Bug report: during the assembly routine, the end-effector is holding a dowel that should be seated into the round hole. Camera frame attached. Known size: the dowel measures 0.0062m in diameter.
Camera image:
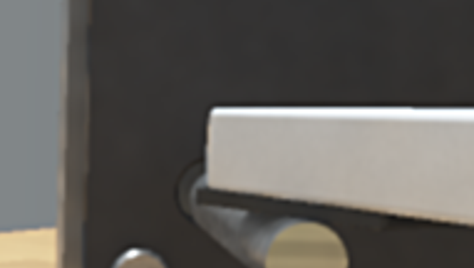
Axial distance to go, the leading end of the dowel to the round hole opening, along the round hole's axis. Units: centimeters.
Can't tell exactly from nearly end-on: about 0.00 to 2.30 cm. A side view would settle it.
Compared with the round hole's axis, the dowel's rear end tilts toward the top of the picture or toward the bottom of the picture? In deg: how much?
0 degrees
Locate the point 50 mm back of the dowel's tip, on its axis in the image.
(306, 263)
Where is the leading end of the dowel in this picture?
(221, 201)
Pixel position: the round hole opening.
(210, 193)
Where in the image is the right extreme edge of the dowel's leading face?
(252, 201)
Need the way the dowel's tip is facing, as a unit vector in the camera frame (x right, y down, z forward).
[-0.17, -0.17, 0.97]
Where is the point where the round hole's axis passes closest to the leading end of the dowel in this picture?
(221, 201)
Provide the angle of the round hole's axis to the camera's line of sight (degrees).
9 degrees
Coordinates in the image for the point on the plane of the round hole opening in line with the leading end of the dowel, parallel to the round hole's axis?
(210, 193)
